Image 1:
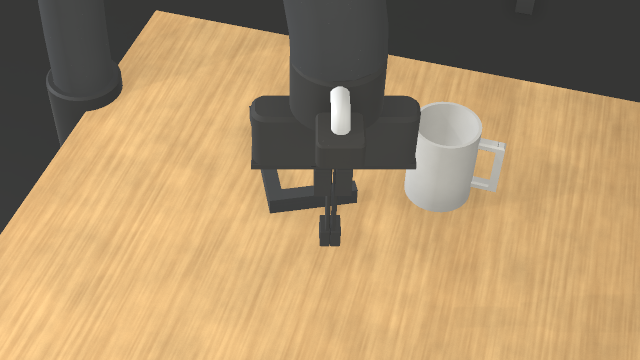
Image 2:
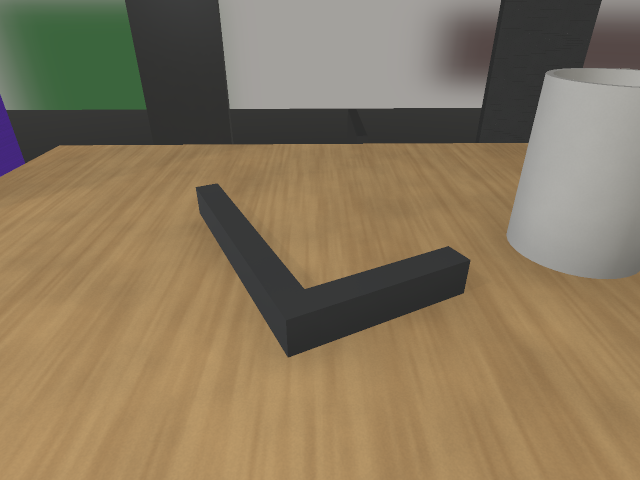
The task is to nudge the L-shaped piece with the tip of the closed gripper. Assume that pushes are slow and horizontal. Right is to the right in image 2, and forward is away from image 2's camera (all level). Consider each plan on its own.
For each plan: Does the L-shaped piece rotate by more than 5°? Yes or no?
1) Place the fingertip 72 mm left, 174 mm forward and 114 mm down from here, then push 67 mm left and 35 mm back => Yes
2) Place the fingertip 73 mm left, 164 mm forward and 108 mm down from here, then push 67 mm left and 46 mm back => Yes
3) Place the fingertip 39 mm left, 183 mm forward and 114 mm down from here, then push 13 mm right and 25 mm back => Yes
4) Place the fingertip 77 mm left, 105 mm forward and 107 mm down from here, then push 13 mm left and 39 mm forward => No
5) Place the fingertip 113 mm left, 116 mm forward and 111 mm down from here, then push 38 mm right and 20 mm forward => Yes
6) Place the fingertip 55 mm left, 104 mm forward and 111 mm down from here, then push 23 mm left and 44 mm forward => No
